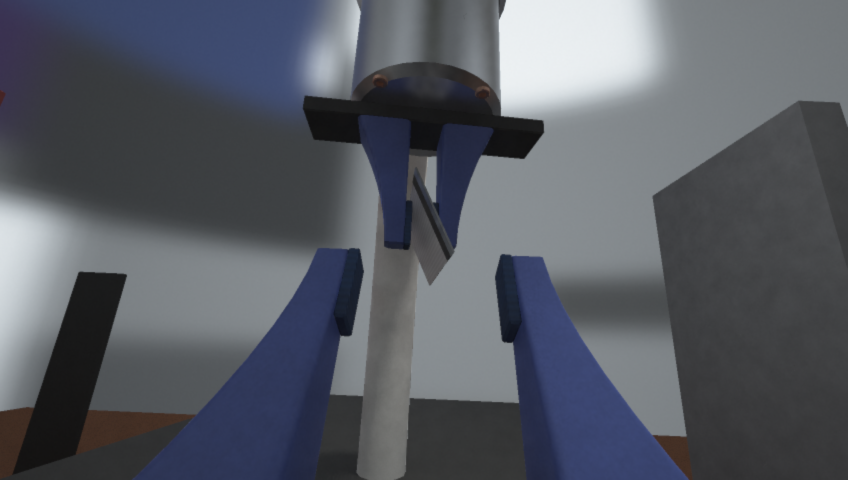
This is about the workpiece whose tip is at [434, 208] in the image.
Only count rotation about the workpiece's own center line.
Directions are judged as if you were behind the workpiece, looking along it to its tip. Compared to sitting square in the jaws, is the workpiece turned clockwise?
yes
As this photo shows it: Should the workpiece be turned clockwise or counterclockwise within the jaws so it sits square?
clockwise
